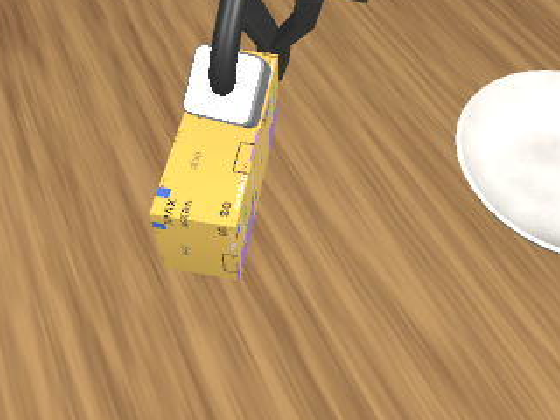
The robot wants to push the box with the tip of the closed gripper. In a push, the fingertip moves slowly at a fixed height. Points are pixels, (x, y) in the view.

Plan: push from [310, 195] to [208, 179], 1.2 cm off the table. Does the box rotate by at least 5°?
Yes
